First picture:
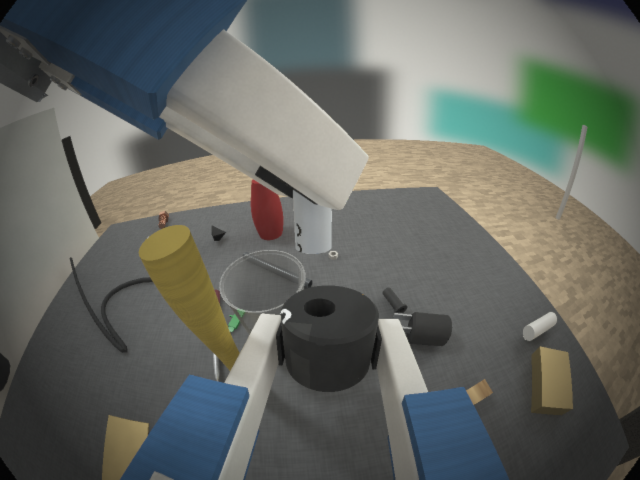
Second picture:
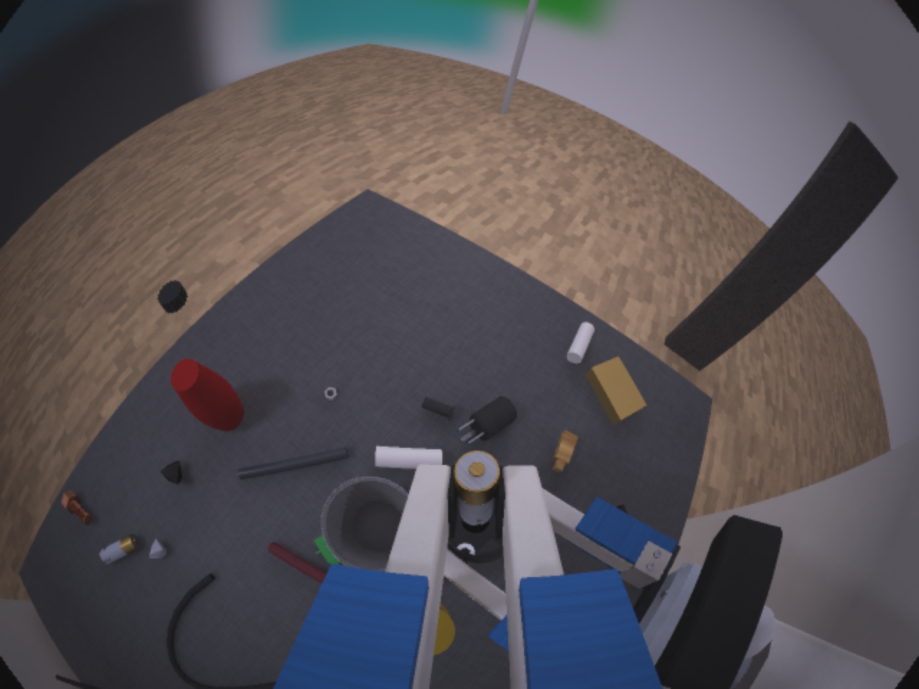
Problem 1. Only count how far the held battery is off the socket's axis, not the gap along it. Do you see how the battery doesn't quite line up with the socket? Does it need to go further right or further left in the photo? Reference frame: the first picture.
It needs to go further right.

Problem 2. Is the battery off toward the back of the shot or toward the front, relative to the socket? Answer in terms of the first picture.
Toward the front
